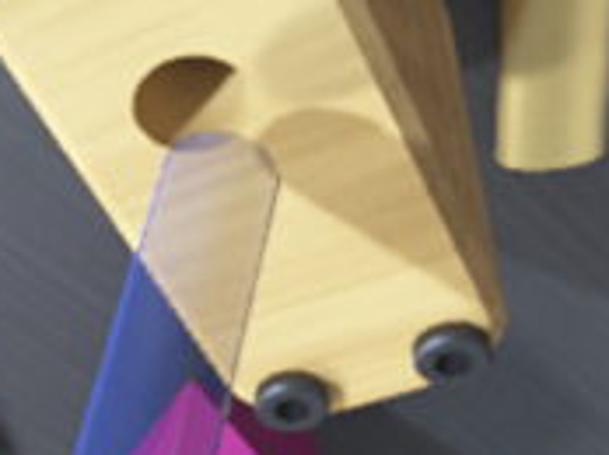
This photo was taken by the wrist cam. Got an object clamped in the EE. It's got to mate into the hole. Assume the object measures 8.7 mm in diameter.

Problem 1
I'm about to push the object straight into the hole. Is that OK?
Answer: No. Tilt the object's back end 12 deg right and 4 deg towards the camera, pivoting on its tip. Shift the object 2 mm left. Then slide it straight in.
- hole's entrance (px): (192, 104)
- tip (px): (222, 169)
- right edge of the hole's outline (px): (254, 102)
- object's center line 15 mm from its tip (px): (181, 325)
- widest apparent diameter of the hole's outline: 124 px
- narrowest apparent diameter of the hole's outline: 98 px
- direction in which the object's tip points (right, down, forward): [0.28, -0.79, 0.54]
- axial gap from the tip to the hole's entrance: 7 mm
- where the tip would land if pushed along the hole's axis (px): (221, 107)
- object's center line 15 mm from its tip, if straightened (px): (226, 316)
